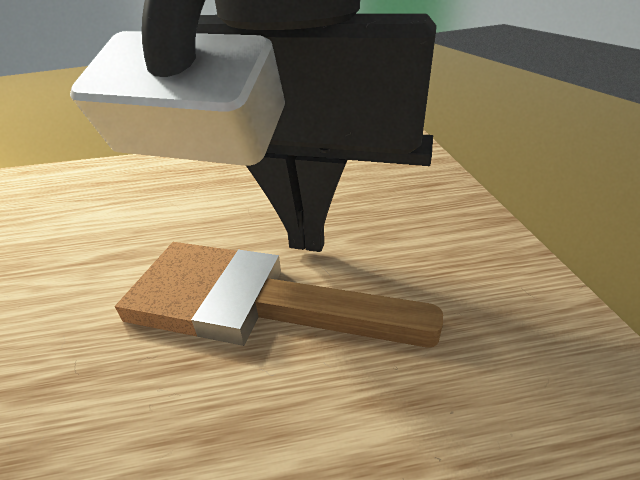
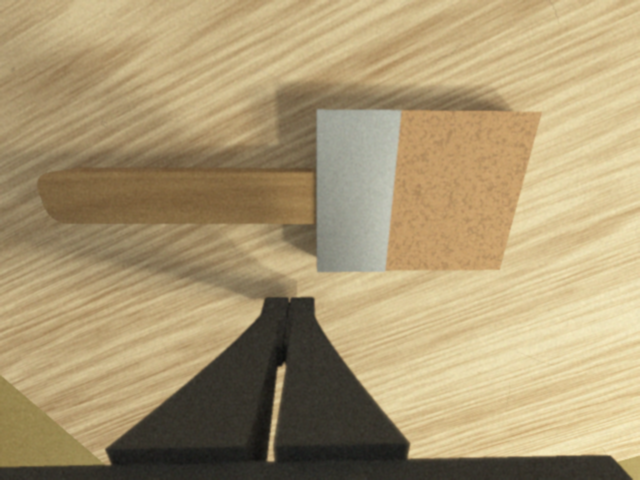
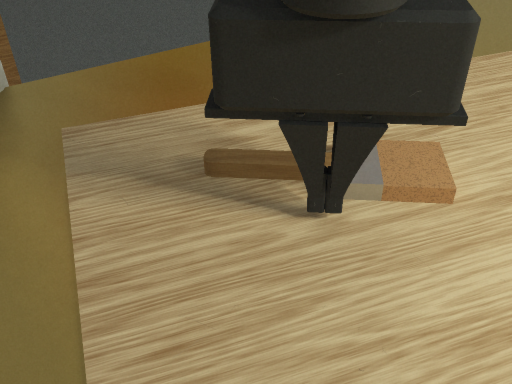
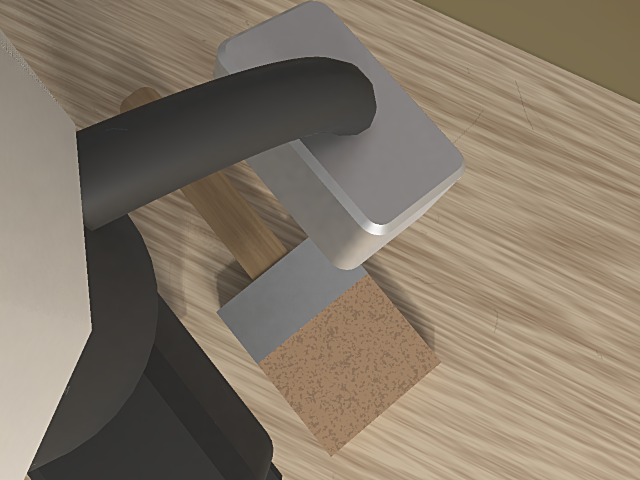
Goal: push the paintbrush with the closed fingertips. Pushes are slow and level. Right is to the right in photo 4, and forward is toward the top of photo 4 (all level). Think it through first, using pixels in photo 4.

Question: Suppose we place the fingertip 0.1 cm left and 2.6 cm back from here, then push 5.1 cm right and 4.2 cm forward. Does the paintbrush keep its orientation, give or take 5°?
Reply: Center of mass: (283, 281)
Path: (157, 386) to (287, 280)
Looking along the push, its line passes 0.1 cm right of the center of mass.
That leaves almost no lever to turn it.
Answer: Yes.
